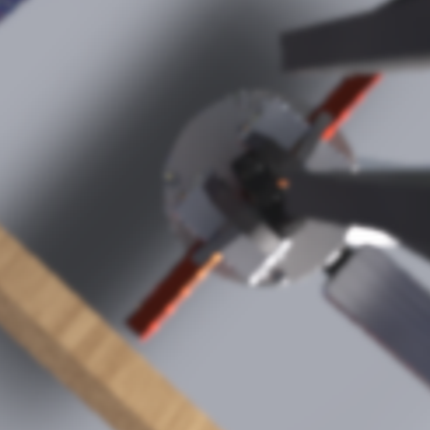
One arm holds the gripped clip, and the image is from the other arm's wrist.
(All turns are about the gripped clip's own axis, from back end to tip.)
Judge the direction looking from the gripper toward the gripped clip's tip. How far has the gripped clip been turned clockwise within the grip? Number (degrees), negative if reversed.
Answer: -15

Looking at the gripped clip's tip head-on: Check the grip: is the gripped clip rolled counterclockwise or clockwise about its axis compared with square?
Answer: clockwise

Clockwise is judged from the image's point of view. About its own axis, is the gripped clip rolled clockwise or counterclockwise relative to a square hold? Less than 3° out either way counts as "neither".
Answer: clockwise

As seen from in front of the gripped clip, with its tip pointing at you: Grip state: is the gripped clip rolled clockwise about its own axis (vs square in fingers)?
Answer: yes
